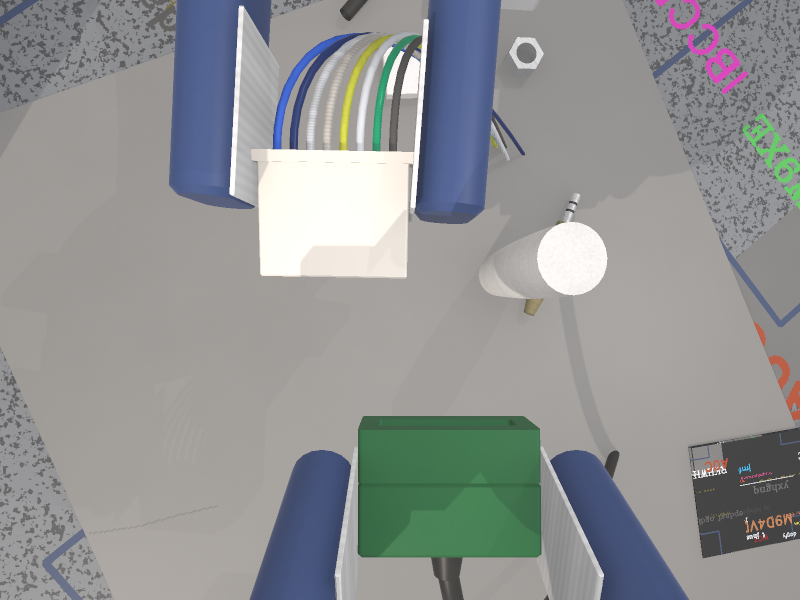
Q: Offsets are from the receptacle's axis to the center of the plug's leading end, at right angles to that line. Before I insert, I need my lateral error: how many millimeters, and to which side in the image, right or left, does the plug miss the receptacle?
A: 21.7 mm, left
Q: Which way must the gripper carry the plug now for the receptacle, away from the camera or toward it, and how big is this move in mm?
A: Away from the camera, 7.2 mm.
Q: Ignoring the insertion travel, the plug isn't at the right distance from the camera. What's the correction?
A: Move it farther from the camera.
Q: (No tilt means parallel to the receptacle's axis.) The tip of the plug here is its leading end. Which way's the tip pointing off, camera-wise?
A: Away from the camera.
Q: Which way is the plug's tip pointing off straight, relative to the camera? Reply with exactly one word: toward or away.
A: away
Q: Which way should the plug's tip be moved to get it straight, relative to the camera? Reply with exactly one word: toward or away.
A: toward
